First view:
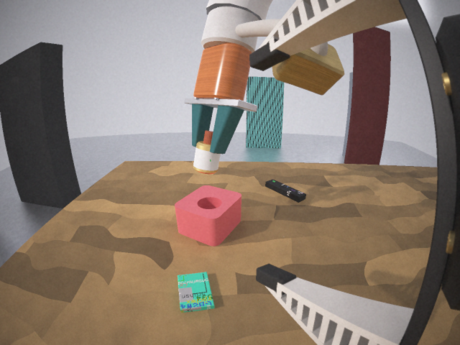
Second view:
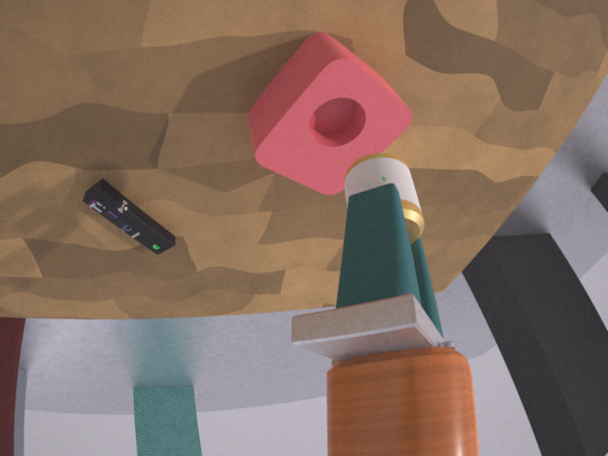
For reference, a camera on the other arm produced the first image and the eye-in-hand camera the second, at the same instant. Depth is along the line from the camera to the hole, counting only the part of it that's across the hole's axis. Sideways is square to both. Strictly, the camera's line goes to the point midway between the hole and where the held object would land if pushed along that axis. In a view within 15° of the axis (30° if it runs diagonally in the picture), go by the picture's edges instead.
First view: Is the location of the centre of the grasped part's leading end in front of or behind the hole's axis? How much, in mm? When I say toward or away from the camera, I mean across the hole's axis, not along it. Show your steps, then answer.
The first view: leading end at (205, 170), hole at (209, 202)
The second view: leading end at (376, 173), hole at (338, 123)
Let g be the gap along the axis, d the offset away from the first view's camera, and s the offset to the right in the first view
s ≈ -3.3 mm
In the first view it looks 33.6 mm out along the axis: 0.87 g + 0.49 d = 33.6
In the second view it looks 4.0 mm across the axis (right is positive): -0.52 d - 0.85 s = 4.0
Solving: g = 39.9 mm, d = -2.3 mm
Answer: In front, 2.3 mm
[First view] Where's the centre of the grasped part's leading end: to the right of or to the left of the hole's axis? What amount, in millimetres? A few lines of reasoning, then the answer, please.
Leading end at (205, 170), hole at (209, 202)
Gap along the axis ≈ 39.9 mm
Pushed straight in, it lands at (206, 204)
Its miss has a component of 2.9 px to the left
Scale that way ≈ 0.89 px/mm
Offset = 2.9 / 0.89 = 3.3 mm
Answer: Left, 3.3 mm
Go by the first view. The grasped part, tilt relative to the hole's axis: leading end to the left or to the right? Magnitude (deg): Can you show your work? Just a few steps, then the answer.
Leading end at (205, 170)
30 mm back along its center line: (209, 142)
If it were straight, that would be at (204, 142)
The difference has a component of 5.6 px to the right
At about 0.99 px/mm, that's 5.6 / 0.99 = 5.7 mm
Its rear end leans asin(5.7 / 30) = 11° that way, so its leading end points to the left
Answer: Left, 11 deg
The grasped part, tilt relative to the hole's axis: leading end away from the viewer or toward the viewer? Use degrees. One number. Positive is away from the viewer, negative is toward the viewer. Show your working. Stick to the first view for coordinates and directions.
If it were straight, the grasped part would be seen about 69° from end-on
It's seen about 74° from end-on
Its rear end leans 74 - 69 = 5° away from the viewer, so its leading end points toward the viewer
Answer: -5
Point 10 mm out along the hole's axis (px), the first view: (209, 195)
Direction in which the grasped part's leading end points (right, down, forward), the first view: [-0.18, 0.95, 0.26]
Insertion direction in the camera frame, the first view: [0.00, 0.93, 0.37]
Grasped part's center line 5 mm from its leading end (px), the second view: (378, 183)
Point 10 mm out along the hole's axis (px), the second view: (344, 135)
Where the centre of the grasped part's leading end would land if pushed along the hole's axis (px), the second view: (345, 118)
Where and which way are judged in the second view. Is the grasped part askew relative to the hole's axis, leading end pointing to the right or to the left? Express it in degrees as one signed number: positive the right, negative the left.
12
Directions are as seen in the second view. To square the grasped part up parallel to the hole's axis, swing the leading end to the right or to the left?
Left
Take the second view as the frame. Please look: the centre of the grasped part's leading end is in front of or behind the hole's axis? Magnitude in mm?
In front, 0.3 mm
